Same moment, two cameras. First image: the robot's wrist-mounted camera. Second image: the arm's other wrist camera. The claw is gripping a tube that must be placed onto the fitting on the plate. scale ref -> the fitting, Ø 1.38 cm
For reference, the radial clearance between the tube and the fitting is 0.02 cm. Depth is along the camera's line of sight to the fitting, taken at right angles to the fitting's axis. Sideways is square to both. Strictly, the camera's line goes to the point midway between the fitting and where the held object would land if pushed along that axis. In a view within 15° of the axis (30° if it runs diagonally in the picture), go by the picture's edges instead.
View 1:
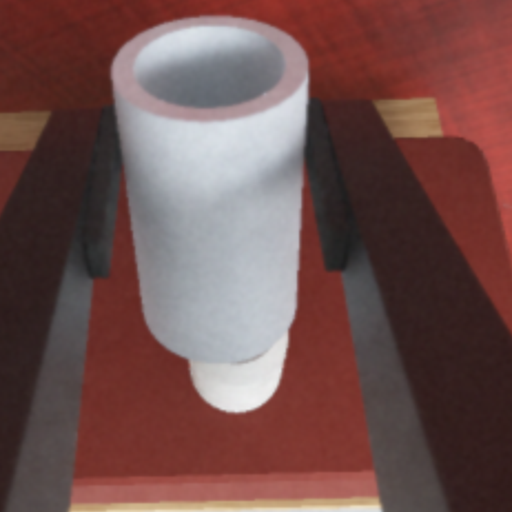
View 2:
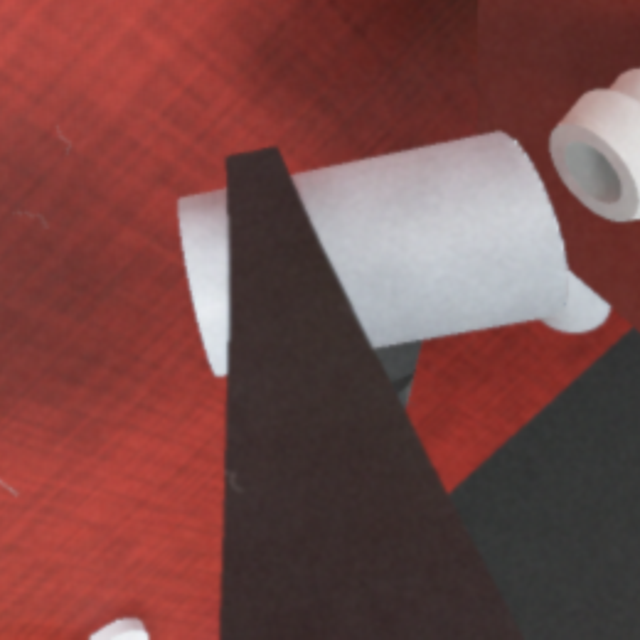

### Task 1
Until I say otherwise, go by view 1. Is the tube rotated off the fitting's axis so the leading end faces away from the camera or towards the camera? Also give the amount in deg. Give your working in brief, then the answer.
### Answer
Leading end at x=219, y=301
30 mm back along its center line: x=210, y=96
If it were straight, that would be at x=215, y=183
The difference has a component of 98.5 px away from the camera
At about 9.29 px/mm, that's 98.5 / 9.29 = 10.6 mm
Its tail end leans asin(10.6 / 30) = 21° that way, so its leading end points towards the camera
=> 21 degrees towards
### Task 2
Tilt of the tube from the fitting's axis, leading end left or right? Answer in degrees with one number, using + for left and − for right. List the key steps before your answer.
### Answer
Leading end at x=219, y=301
30 mm back along its center line: x=210, y=96
If it were straight, that would be at x=215, y=183
The difference has a component of 5.8 px left
At about 10.9 px/mm, that's 5.8 / 10.9 = 0.5 mm
Its tail end leans asin(0.5 / 30) = 1° that way, so its leading end points right
=> -1
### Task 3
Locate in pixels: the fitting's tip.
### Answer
x=236, y=322
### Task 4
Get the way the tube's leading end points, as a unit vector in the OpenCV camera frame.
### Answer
[0.04, 0.78, 0.62]
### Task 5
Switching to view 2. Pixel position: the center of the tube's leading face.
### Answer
x=527, y=220
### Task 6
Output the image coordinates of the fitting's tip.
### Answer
x=592, y=172
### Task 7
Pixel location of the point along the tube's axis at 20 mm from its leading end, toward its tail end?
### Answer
x=327, y=259
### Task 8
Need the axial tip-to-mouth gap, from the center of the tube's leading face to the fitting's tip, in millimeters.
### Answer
7.8
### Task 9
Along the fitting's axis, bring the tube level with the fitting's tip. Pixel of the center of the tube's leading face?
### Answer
x=589, y=185
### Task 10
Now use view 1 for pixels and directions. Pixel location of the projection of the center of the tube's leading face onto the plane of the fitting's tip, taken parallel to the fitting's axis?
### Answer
x=219, y=321
